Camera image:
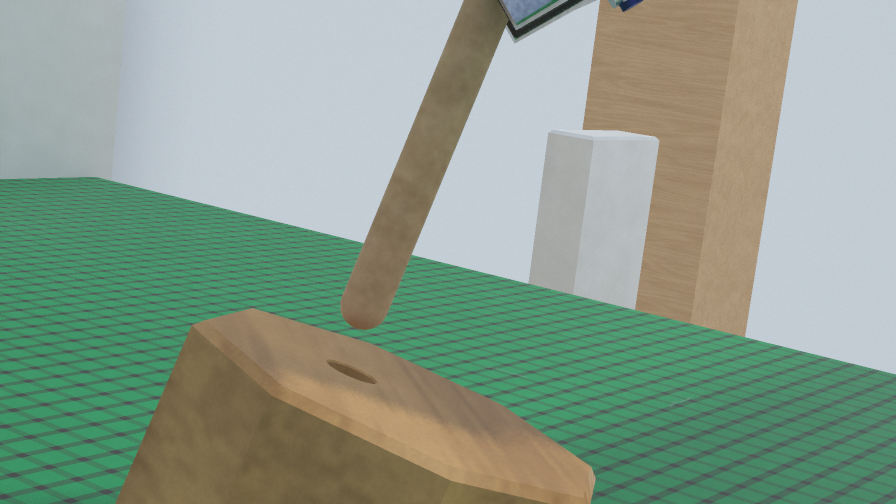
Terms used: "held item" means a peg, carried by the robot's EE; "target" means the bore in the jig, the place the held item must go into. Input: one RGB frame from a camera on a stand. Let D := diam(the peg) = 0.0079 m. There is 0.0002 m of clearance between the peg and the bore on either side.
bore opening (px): x=351, y=371
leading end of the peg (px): x=355, y=327
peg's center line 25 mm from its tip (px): x=413, y=185
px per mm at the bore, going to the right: 6.3
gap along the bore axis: 0.0054 m
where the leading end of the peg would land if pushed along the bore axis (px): x=342, y=357
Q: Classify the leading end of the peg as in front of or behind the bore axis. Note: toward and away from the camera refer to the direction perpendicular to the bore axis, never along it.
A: behind
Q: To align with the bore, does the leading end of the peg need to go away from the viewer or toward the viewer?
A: toward
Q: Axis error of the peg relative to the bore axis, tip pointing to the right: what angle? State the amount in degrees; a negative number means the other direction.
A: 1
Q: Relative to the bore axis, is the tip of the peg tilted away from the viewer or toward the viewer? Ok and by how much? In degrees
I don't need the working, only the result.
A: 3 deg toward
